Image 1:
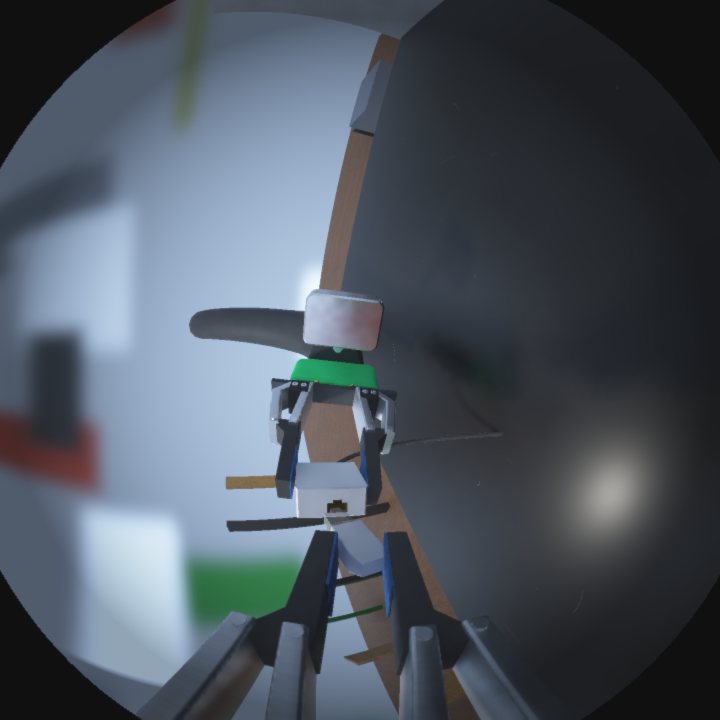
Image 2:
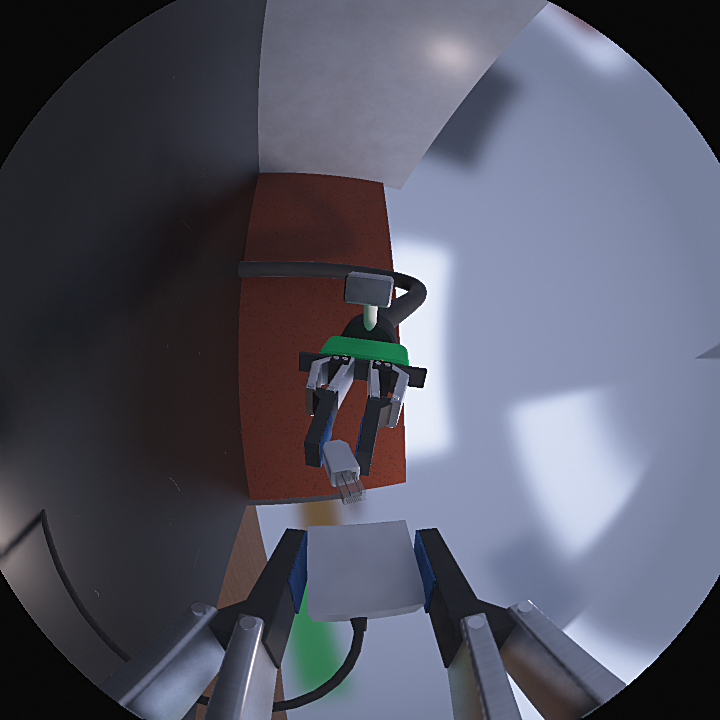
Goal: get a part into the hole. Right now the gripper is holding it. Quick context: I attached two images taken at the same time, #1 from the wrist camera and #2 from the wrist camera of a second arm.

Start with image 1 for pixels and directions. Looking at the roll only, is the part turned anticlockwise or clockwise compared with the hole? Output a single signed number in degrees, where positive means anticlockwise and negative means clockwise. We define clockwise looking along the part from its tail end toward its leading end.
0
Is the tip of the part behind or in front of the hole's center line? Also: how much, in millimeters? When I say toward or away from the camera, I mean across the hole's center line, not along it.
7 mm in front
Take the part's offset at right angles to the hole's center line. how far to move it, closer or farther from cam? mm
farther, 7 mm
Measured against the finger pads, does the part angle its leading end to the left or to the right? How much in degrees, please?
27 degrees left
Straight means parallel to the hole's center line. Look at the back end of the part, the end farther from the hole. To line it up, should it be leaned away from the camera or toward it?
Toward it
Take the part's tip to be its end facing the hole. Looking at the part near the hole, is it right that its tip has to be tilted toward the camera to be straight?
No
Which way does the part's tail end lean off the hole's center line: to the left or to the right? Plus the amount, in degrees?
13 degrees right
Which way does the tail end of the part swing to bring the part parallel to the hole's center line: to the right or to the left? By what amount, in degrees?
13 degrees left
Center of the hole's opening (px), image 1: [337, 507]
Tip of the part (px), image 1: [334, 516]
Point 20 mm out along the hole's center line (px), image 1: [342, 526]
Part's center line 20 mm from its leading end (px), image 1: [350, 538]
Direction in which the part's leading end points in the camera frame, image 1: [-0.45, -0.05, 0.89]
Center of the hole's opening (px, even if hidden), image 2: [348, 537]
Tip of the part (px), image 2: [355, 499]
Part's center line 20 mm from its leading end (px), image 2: [342, 470]
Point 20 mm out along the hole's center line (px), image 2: [345, 503]
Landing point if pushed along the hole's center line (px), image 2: [359, 531]
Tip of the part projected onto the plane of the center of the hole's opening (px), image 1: [329, 499]
